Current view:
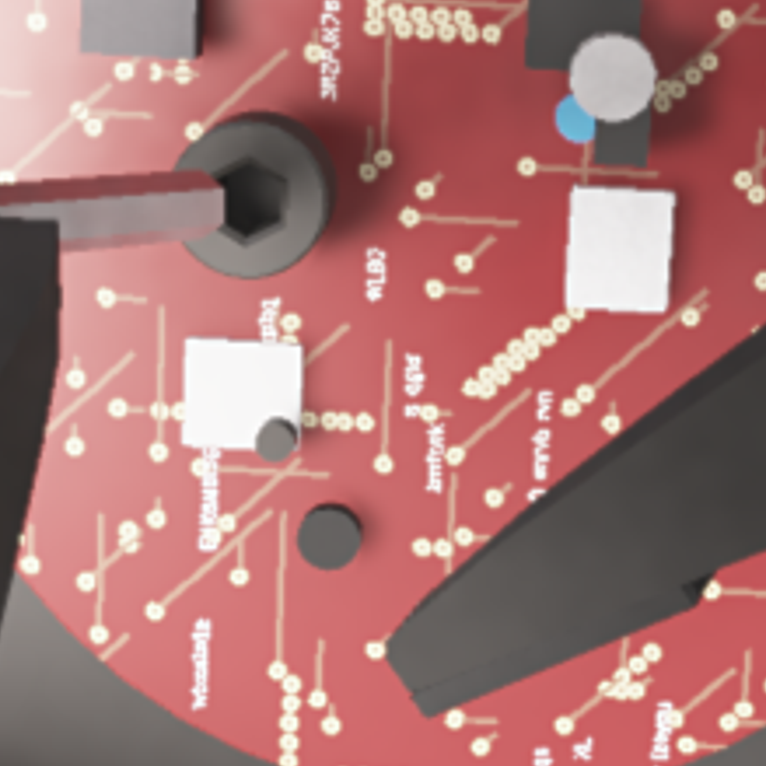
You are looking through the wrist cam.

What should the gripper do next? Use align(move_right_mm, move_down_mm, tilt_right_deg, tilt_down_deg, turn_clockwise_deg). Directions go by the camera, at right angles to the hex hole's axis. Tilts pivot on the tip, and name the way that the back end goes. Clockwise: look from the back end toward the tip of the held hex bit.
align(2.7, 0.6, 34, 4, 3)
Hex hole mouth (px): [246, 201]
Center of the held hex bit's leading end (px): [204, 203]
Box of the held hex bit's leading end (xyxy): [182, 170, 226, 237]
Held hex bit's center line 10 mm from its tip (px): [113, 211]
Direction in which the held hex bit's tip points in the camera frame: [0.56, -0.08, 0.82]

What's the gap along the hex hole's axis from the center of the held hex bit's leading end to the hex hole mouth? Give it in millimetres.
Unclear from nearly end-on: about 0 to 14 mm. A side view would help.
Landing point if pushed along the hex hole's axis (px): [214, 194]
